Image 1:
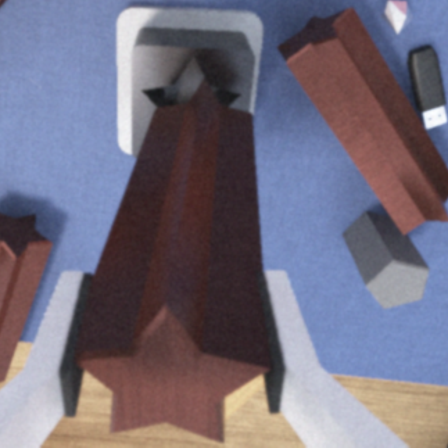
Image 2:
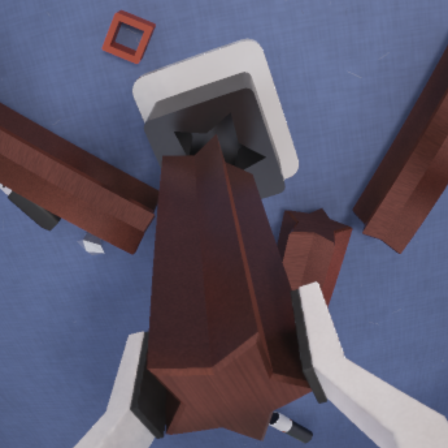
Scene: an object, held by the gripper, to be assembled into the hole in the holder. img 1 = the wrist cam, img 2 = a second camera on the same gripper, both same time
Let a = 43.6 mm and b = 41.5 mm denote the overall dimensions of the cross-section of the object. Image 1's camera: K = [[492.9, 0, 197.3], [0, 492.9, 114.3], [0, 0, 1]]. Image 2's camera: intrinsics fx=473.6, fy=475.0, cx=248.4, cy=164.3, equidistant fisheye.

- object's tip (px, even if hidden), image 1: (203, 123)
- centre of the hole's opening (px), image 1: (190, 107)
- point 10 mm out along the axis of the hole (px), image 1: (191, 116)
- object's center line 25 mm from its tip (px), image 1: (199, 150)
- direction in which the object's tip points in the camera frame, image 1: [0.07, -0.42, 0.91]
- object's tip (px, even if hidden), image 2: (204, 177)
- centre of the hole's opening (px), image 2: (216, 158)
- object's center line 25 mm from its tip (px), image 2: (207, 201)
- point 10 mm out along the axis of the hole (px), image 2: (215, 166)
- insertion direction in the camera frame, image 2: [-0.03, -0.42, 0.91]
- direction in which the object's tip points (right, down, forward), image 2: [-0.13, -0.39, 0.91]
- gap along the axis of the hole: 18.0 mm
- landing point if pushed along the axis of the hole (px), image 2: (206, 161)
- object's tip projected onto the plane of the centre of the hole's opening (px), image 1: (201, 107)
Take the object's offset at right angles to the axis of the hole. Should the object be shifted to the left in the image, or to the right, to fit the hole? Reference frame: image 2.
It should be shifted to the right.
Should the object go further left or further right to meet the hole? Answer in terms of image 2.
right
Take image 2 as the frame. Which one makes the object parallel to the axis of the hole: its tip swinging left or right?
right
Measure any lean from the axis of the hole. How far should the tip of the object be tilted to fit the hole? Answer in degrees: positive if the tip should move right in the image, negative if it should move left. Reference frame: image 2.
+5°
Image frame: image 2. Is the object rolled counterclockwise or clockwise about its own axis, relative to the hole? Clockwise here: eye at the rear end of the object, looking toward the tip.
counterclockwise
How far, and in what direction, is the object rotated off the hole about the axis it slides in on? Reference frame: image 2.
2 degrees counterclockwise
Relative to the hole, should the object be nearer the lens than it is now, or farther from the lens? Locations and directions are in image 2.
Nearer
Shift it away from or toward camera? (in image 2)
Toward
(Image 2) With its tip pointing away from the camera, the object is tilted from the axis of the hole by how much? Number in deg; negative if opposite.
3
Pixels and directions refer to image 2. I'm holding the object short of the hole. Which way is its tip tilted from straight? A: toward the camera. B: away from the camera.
B
